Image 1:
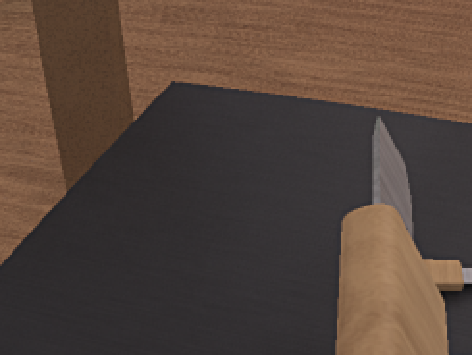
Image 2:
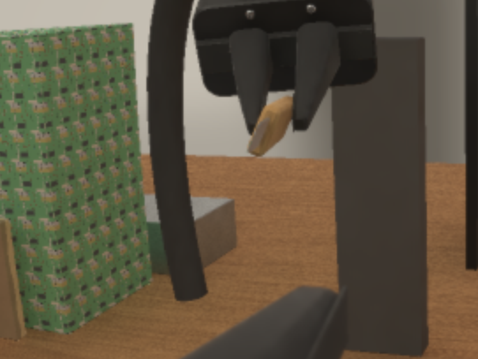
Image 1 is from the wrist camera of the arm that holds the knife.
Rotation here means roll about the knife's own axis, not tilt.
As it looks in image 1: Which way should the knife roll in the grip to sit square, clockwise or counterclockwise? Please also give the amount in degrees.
28.8 deg clockwise
